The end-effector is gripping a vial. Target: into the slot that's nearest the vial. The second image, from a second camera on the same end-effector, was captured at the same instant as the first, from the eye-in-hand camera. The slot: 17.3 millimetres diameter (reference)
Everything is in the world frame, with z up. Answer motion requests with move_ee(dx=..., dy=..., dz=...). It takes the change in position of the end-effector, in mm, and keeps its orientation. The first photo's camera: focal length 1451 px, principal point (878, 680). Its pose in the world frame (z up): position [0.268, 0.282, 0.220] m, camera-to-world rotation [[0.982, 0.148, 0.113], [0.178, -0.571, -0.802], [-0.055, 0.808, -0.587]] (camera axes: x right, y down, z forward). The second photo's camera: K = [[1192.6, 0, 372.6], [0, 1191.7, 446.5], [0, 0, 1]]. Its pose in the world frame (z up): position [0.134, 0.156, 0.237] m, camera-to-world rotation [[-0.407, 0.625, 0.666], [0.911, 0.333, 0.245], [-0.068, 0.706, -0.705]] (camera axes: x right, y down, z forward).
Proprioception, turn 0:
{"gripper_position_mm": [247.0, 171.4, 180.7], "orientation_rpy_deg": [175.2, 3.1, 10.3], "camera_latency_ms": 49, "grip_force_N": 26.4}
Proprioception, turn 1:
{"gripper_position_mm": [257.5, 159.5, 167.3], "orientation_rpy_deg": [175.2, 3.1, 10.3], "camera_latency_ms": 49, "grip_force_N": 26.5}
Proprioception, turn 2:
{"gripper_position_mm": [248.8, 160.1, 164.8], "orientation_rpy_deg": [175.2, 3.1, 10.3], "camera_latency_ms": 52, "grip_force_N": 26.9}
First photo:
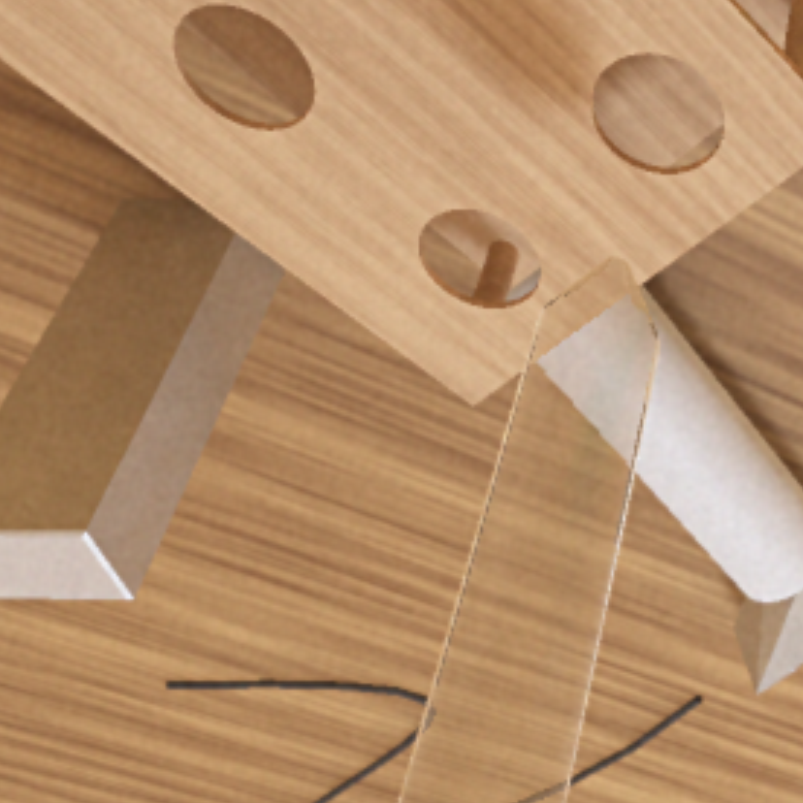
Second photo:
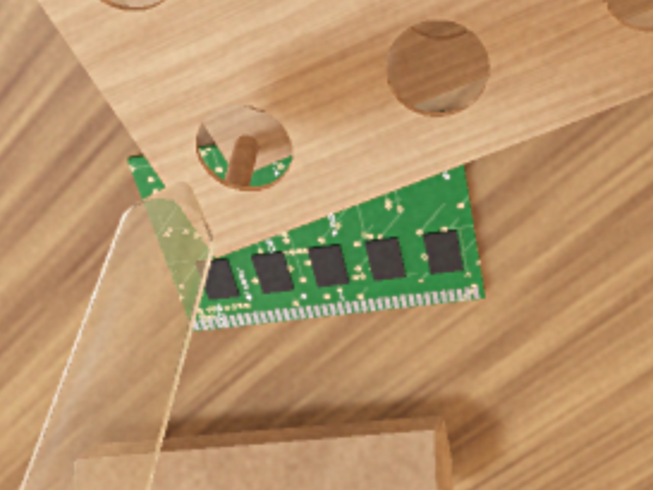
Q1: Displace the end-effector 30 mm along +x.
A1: move_ee(dx=30.0, dy=0.0, dz=0.0)
